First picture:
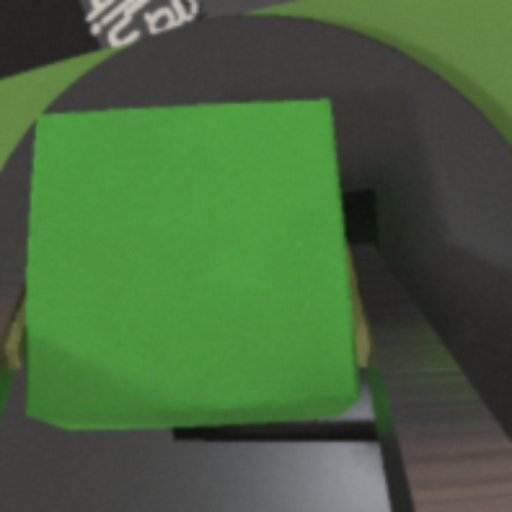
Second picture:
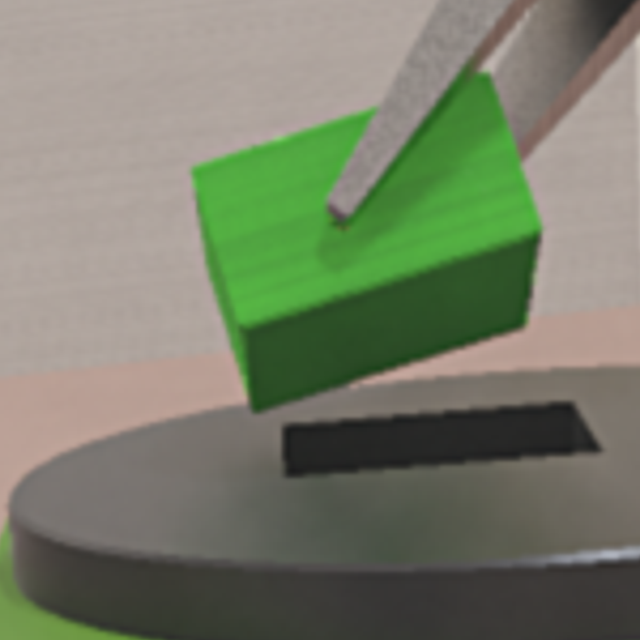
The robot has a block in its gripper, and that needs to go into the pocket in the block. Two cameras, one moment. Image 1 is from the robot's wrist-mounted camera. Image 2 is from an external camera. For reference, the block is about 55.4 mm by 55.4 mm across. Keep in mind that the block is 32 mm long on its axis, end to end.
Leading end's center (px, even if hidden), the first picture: (197, 295)
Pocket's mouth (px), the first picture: (267, 323)
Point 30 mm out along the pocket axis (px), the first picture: (205, 328)
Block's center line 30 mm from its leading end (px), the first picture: (184, 250)
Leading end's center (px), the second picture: (391, 329)
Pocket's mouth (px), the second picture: (434, 437)
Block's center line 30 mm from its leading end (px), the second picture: (343, 183)
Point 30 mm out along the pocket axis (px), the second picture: (425, 278)
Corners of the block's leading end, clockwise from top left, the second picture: (245, 329), (540, 235), (525, 329), (256, 414)
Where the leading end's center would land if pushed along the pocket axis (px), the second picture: (397, 446)
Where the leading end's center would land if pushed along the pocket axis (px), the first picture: (242, 295)
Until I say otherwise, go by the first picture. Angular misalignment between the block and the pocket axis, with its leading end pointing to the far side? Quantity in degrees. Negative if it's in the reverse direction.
25.9
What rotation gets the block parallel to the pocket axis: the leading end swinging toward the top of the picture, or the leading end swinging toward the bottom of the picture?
Up
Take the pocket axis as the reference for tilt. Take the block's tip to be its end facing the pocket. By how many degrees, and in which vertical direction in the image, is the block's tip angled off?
13.8° down
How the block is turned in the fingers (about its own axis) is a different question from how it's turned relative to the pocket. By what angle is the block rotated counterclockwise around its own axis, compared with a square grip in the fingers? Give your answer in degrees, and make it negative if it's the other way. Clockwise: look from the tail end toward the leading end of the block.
2.6
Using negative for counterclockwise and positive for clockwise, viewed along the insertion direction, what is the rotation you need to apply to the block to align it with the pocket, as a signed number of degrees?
+2.6°
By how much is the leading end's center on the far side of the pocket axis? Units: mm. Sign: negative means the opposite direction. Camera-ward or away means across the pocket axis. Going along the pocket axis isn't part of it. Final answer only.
6.2
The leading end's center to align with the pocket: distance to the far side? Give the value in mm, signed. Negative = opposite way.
-6.2
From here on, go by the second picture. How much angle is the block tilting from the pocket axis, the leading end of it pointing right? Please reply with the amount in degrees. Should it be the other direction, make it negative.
14.3
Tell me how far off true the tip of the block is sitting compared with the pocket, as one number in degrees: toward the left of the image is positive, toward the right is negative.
-14.3°
